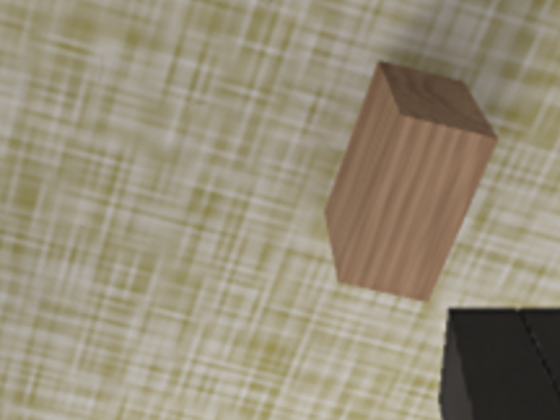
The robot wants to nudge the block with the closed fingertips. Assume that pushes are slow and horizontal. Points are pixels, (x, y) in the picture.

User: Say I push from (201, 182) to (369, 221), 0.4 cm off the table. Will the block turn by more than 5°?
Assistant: Yes
